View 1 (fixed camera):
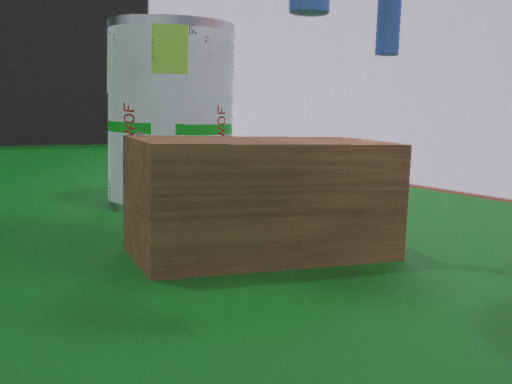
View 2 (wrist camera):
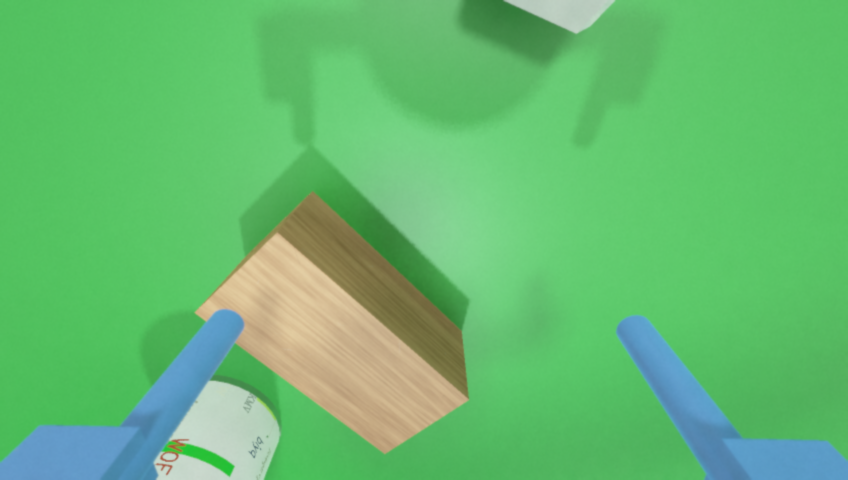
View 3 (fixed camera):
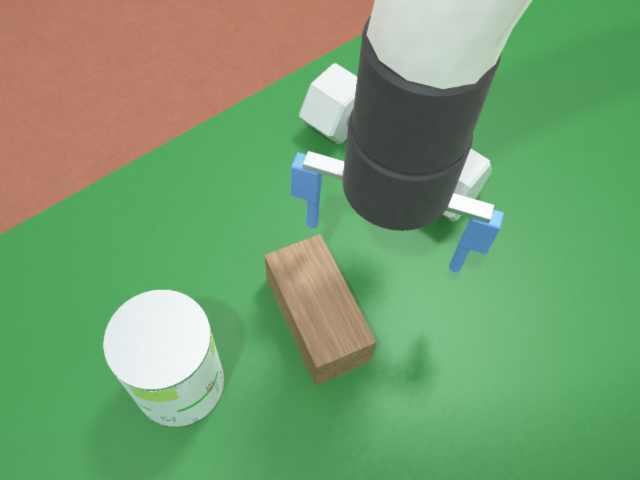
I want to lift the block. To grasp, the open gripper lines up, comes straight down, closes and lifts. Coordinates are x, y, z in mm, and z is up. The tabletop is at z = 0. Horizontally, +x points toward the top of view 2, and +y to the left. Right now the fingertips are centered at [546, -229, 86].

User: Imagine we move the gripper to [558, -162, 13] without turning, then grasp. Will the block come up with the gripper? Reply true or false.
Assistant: false

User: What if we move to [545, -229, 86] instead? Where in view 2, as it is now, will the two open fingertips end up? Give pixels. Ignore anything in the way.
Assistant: [244, 324] and [616, 329]

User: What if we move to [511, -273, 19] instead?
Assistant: [406, 299] and [638, 303]

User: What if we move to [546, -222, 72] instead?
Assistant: [240, 296] and [576, 301]

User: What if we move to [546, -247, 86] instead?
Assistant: [303, 322] and [676, 328]

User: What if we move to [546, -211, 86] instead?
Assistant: [185, 321] and [555, 327]

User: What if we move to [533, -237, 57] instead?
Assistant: [303, 304] and [599, 308]

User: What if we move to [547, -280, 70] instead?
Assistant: [418, 293] and [755, 298]
